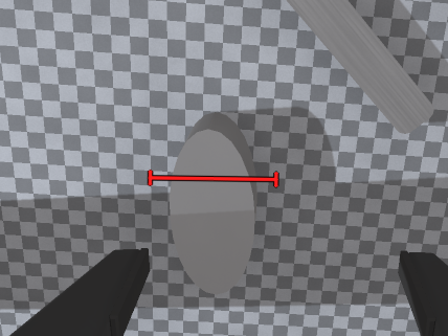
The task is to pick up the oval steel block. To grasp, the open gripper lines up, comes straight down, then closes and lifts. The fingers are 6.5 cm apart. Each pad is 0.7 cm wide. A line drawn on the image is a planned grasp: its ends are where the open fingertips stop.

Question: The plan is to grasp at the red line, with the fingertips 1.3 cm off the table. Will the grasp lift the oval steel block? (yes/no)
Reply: yes
